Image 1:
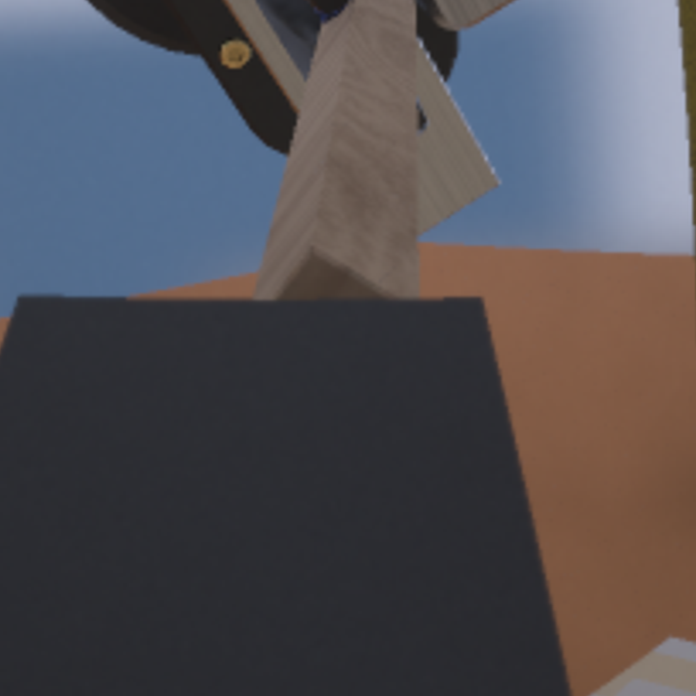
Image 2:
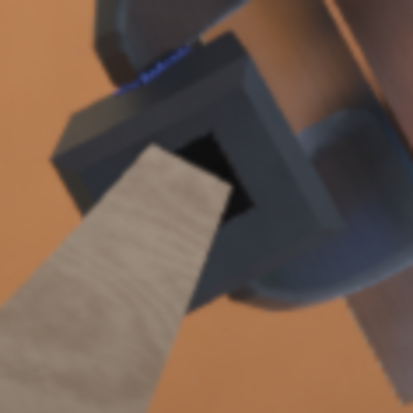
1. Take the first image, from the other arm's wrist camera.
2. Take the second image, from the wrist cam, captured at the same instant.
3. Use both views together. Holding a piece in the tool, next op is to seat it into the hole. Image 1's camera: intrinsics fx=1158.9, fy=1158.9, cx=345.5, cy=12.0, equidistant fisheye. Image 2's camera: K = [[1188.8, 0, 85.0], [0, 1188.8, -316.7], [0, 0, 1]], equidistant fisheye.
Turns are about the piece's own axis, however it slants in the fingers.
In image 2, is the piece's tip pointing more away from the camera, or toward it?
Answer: away

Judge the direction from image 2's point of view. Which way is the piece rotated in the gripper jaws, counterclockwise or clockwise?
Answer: clockwise

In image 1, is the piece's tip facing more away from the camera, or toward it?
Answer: toward

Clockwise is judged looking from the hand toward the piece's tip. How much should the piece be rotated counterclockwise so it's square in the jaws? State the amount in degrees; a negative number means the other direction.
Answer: 28.1
